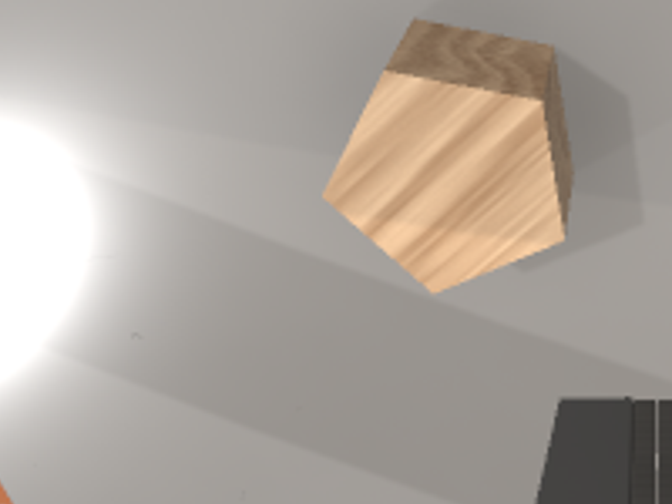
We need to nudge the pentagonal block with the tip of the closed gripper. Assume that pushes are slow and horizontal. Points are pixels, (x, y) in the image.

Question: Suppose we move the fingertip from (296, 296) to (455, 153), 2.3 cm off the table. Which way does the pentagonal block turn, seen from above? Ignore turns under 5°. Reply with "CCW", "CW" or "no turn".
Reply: no turn
